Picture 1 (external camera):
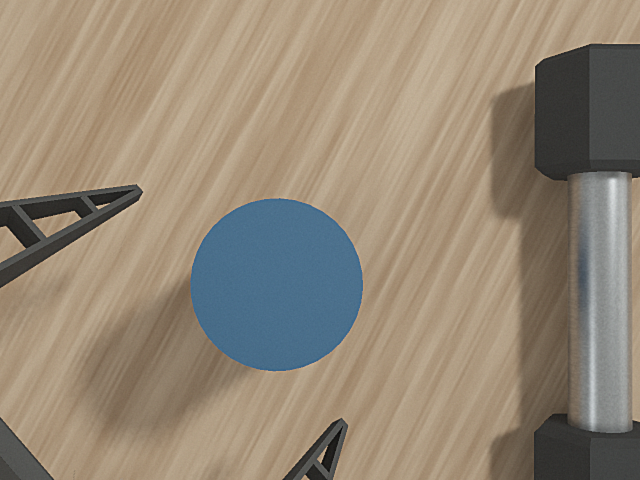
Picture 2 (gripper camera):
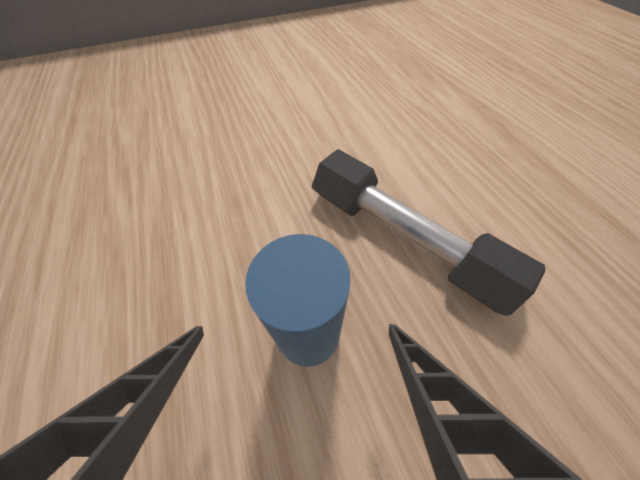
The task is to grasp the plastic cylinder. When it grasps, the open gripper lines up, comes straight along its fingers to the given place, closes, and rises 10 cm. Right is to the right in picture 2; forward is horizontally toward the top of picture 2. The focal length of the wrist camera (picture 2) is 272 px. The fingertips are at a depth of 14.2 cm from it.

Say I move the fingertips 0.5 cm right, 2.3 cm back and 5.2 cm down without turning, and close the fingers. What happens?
The fingers miss it, and close on air.

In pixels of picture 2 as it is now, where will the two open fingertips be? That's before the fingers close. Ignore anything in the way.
[232, 387] and [384, 386]

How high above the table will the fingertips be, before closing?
2.0 cm
